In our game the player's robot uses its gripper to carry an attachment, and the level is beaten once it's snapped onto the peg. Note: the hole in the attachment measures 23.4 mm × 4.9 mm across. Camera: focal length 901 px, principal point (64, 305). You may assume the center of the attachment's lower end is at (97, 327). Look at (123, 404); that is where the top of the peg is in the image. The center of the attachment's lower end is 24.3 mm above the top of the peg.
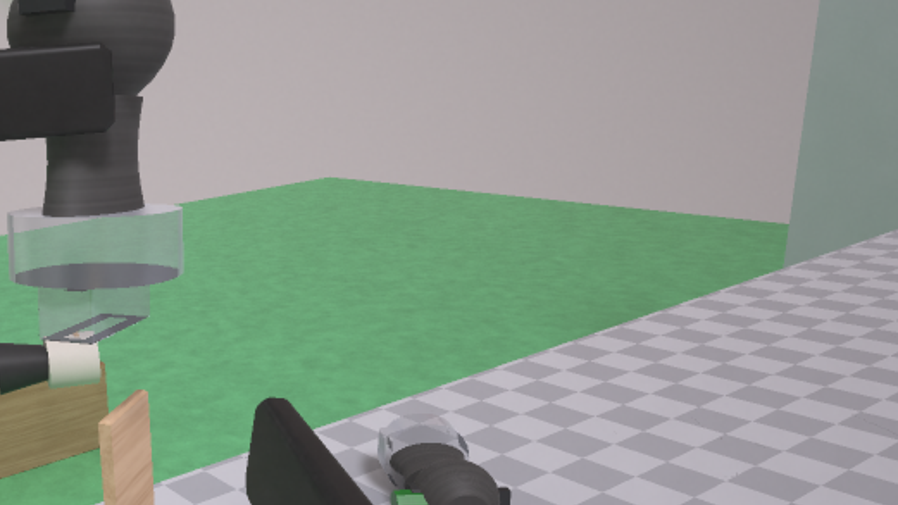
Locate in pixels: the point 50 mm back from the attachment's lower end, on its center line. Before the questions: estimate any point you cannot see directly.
(92, 94)

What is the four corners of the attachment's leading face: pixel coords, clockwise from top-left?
(37, 340), (101, 313), (151, 316), (93, 345)

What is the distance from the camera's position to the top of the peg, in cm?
22.0 cm

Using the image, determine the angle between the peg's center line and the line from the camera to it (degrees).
68 deg

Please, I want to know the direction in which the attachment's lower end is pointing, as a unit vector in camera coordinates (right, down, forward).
[0.03, 0.98, 0.18]

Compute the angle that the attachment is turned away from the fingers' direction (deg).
92 deg

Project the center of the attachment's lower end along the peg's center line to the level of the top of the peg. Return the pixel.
(105, 429)

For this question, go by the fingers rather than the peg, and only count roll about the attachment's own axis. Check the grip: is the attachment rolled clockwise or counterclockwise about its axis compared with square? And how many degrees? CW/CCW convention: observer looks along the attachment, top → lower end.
clockwise, 22 deg

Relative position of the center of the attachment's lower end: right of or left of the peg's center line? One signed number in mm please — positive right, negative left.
-4.8

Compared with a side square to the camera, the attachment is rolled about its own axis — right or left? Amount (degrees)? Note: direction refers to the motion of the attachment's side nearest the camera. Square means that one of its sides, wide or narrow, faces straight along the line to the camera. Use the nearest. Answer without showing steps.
left, 26 deg

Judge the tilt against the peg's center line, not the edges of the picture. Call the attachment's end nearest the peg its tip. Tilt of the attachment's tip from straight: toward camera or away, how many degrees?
Toward, 5°

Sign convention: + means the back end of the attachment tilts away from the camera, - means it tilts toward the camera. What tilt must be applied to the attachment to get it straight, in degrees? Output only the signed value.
-5

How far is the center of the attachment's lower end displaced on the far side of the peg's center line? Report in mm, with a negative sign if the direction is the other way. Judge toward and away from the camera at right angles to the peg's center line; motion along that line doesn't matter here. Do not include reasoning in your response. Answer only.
-14.8

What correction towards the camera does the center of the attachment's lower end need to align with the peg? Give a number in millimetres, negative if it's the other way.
-14.8

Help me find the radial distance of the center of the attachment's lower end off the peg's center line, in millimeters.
15.5 mm
